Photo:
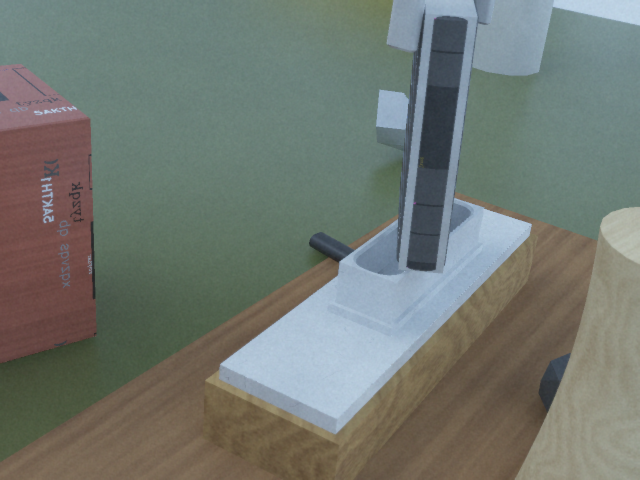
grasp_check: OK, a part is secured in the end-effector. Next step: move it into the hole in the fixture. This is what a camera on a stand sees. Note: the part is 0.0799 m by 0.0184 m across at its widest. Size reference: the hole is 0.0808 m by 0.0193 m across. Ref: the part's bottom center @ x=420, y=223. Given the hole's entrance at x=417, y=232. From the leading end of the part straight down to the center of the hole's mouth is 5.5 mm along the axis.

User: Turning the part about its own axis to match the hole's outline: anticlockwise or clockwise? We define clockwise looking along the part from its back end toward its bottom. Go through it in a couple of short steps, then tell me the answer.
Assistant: Across its bottom, its midline runs from x=400, y=222 to x=440, y=225
Matched to the hole, that would run from x=402, y=218 to x=438, y=229
So it's rolled about 26° anticlockwise
So: Clockwise
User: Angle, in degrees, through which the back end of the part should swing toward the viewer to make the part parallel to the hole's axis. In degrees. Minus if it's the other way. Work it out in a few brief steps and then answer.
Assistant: If it were straight, the part would be seen about 64° from end-on
It's seen about 64° from end-on
Its back end leans 64 - 64 = 0°
So: 0
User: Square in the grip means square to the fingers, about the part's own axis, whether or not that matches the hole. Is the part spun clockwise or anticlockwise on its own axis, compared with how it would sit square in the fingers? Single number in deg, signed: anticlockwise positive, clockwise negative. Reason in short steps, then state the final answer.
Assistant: Across its bottom, its midline runs from x=400, y=222 to x=440, y=225
Square in the fingers, that would run from x=402, y=218 to x=438, y=229
So it's rolled about 26° anticlockwise
So: +26
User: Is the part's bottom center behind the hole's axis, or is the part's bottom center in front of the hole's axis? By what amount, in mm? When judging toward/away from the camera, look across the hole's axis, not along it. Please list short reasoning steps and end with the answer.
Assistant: Bottom at x=420, y=223, hole at x=417, y=232
Gap along the axis ≈ 5.5 mm
Pushed straight in, it lands at x=418, y=235
Its miss has a component of 3.1 px toward the viewer
Scale that way ≈ 1.08 px/mm
Offset = 3.1 / 1.08 = 2.9 mm
So: In front, 2.9 mm
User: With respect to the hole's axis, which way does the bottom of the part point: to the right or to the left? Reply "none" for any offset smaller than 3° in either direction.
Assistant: none
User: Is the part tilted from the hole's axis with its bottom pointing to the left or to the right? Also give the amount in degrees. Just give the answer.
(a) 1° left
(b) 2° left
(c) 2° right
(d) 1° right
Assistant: c
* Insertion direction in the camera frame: [-0.09, 0.88, 0.46]
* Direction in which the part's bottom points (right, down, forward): [-0.05, 0.88, 0.47]
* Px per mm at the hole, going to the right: 2.4
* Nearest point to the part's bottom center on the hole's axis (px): x=419, y=220
